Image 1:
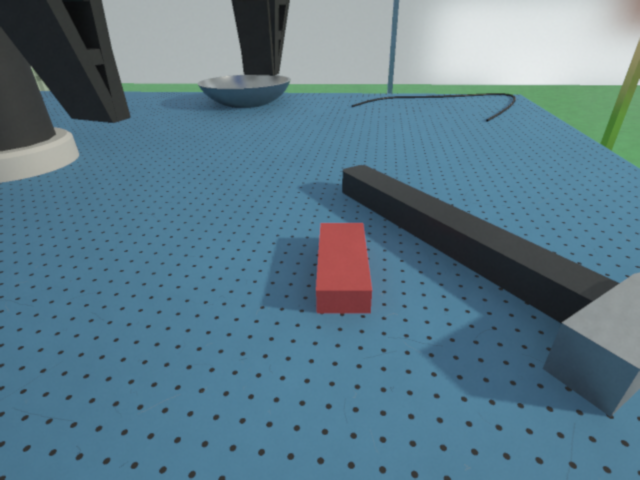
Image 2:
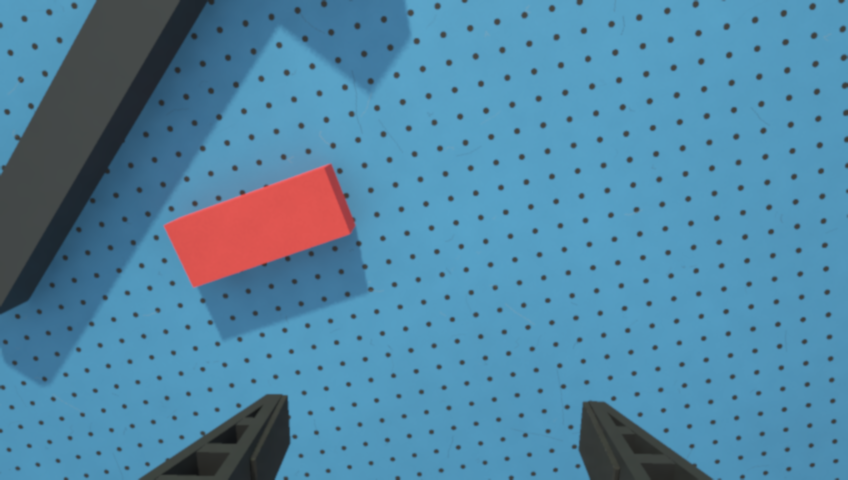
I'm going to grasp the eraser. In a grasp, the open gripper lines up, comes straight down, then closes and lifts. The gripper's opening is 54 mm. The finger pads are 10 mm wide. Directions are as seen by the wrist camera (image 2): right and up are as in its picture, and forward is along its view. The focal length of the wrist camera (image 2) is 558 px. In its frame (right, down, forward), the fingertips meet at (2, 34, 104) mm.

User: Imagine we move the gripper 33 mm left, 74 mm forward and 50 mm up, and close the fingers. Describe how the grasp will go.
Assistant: A finger hits the eraser on the way in.

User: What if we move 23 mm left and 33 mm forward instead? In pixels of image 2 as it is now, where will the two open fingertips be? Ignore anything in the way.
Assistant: (228, 375) and (447, 380)

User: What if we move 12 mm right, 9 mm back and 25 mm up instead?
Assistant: (347, 288) and (666, 293)

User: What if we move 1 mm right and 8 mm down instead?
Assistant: (292, 460) and (583, 467)

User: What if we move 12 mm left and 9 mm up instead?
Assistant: (226, 368) and (516, 374)
